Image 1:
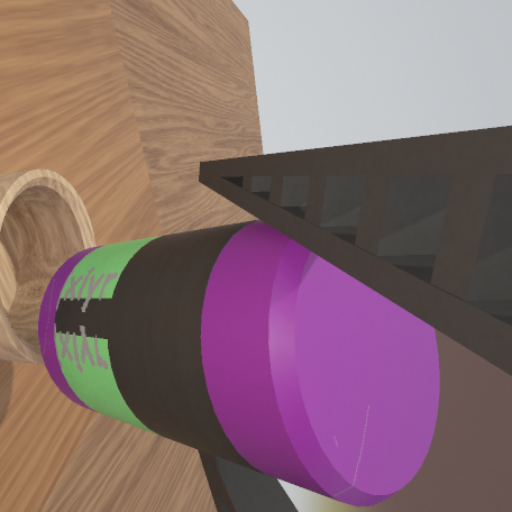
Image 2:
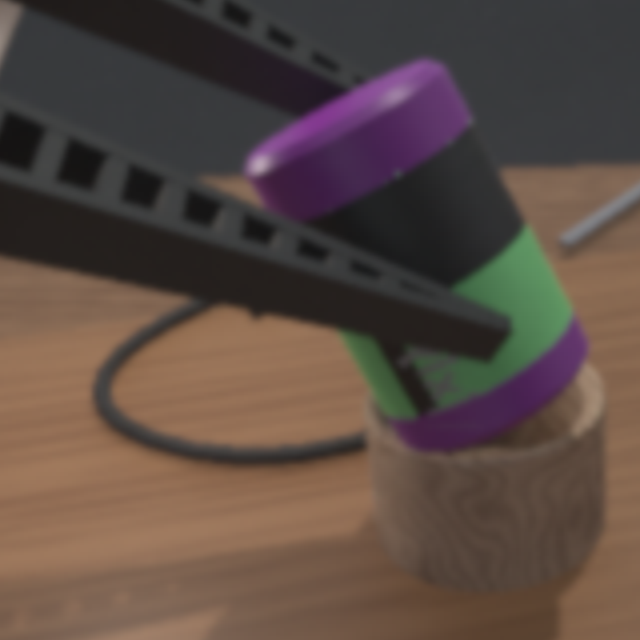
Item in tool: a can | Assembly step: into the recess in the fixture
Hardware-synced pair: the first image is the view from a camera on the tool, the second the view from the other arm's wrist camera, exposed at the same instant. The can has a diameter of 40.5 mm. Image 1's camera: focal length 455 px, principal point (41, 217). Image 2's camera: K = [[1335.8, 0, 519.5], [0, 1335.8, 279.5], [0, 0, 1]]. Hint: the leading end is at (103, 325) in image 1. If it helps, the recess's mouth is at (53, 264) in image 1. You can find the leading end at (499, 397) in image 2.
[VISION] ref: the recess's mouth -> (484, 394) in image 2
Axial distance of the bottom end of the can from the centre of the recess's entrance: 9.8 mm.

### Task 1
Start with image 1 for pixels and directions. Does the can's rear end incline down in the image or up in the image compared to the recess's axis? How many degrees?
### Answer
1° up

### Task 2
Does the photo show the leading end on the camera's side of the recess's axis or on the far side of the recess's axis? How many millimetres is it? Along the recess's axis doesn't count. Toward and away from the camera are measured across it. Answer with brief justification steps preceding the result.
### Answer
Image 1: leading end at (103, 325), recess at (53, 264)
Image 2: leading end at (499, 397), recess at (484, 394)
Let g be the gap along the axis, d the offset away from image 1's camera, and s the offset downward in image 1
s ≈ 15.3 mm
In image 1 it looks 12.3 mm out along the axis: 0.84 g + 0.54 d - 0.04 s = 12.3
In image 2 it looks 2.8 mm across the axis (right is positive): 0.94 d - 0.35 s = 2.8
Solving: g = 9.8 mm, d = 8.7 mm
Final answer: 8.7 mm to the far side

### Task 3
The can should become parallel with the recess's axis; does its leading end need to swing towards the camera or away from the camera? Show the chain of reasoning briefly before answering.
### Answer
If it were straight, the can would be seen about 63° from end-on
It's seen about 37° from end-on
Its rear end leans 63 - 37 = 26° towards the camera, so its leading end points away from the camera
Final answer: towards

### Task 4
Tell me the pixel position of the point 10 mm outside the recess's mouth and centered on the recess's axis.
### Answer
(87, 263)

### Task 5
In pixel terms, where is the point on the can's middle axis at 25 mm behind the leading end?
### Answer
(175, 331)

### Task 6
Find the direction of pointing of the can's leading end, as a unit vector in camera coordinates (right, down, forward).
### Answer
[-0.48, 0.15, 0.86]

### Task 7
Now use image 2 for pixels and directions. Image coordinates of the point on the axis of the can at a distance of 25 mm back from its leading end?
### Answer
(437, 286)

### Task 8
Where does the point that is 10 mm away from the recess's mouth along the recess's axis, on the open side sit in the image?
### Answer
(482, 352)

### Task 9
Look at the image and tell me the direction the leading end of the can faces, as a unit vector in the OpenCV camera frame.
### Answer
[0.46, 0.85, 0.26]

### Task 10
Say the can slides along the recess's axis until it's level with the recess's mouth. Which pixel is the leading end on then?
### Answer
(501, 440)

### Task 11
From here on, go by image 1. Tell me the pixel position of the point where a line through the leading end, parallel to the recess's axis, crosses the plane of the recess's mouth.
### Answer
(70, 323)
